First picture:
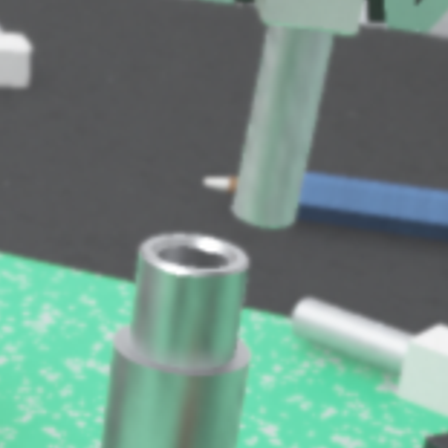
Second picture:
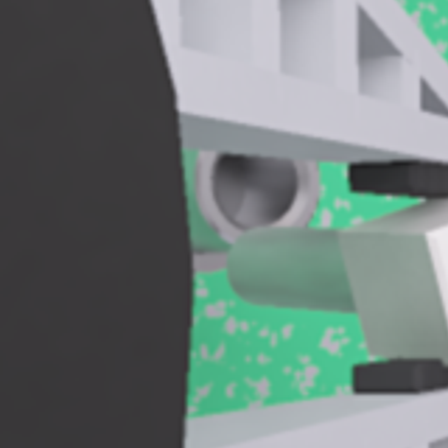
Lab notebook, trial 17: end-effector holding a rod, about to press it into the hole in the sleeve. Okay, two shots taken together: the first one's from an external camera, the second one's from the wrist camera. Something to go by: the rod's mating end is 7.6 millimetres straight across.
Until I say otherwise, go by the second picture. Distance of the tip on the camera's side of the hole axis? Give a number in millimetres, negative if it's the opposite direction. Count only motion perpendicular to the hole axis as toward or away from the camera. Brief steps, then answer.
The second picture: tip at x=260, y=266, hole at x=261, y=181
The first picture: tip at x=262, y=217, hole at x=194, y=252
Let g be the gap along the axis, d the offset away from the second picture's camera, and s the offset downward in the second picture
s ≈ 8.3 mm
In the second picture it looks -1.0 mm out along the axis: 0.48 g + 0.88 d - 0.04 s = -1.0
In the first picture it looks 5.3 mm out along the axis: 0.94 g + 0.34 d - 0.04 s = 5.3
Solving: g = 7.8 mm, d = -5.0 mm
Answer: +5.0
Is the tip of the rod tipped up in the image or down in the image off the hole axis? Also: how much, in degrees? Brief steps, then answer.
Tip at x=260, y=266
30 mm back along its center line: x=439, y=275
If it were straight, that would be at x=439, y=258
The difference has a component of 17.0 px down in the image
At about 12.06 px/mm, that's 17.0 / 12.06 = 1.4 mm
Its rear end leans asin(1.4 / 30) = 3° that way, so its tip points up in the image
Answer: 3 deg up
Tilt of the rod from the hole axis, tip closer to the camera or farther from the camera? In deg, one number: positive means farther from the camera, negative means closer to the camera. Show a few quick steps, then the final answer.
Tip at x=260, y=266
30 mm back along its center line: x=439, y=275
If it were straight, that would be at x=439, y=258
The difference has a component of 1.2 px closer to the camera
At about 10.17 px/mm, that's 1.2 / 10.17 = 0.1 mm
Its rear end leans asin(0.1 / 30) = 0° that way
Answer: 0
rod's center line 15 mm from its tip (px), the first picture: x=287, y=98
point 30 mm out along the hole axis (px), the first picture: x=226, y=18
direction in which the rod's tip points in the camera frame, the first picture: [-0.12, 0.89, 0.44]
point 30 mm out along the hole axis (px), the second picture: x=429, y=162
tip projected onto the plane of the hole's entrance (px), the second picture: x=221, y=267
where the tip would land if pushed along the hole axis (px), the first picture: x=253, y=277
